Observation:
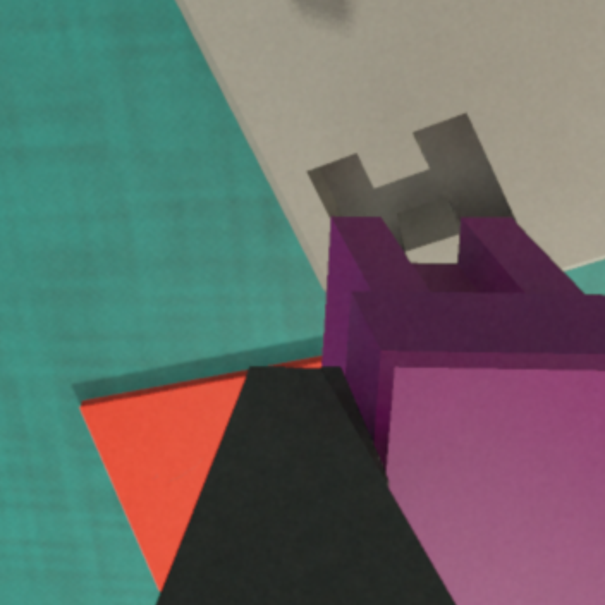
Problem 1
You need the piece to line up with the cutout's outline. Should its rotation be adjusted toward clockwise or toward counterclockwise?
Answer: It should be adjusted toward counterclockwise.
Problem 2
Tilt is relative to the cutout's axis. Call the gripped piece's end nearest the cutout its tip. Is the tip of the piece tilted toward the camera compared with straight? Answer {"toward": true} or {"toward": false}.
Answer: {"toward": false}
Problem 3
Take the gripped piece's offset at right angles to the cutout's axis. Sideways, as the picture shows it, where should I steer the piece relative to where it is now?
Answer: Further right
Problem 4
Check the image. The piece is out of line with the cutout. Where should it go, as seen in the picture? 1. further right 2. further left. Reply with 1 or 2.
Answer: 1
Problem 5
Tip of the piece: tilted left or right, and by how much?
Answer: Left by 11°
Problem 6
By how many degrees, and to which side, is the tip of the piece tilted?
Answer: 11° to the left
